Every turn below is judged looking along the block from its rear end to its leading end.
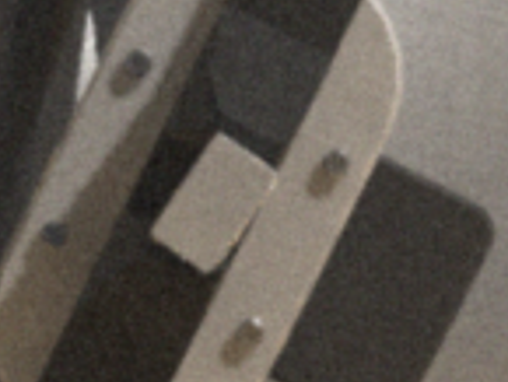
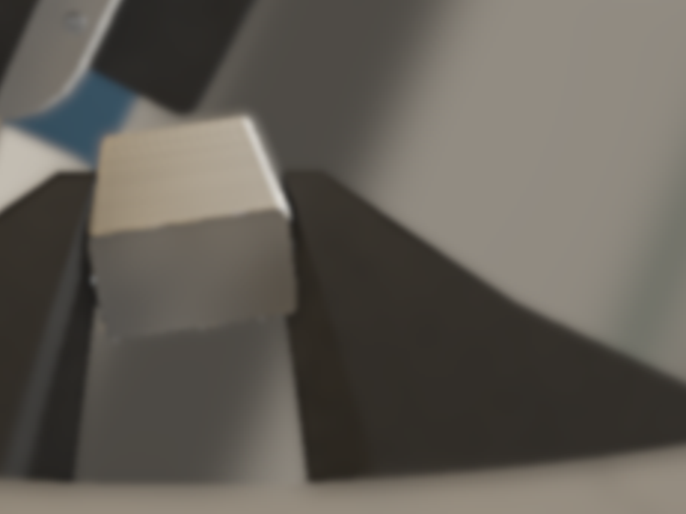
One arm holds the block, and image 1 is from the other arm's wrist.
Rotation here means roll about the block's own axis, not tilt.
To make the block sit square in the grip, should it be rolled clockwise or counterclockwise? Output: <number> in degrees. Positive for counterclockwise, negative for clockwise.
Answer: -7.9

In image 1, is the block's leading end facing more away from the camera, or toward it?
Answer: Toward

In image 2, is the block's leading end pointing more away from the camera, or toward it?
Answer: Away
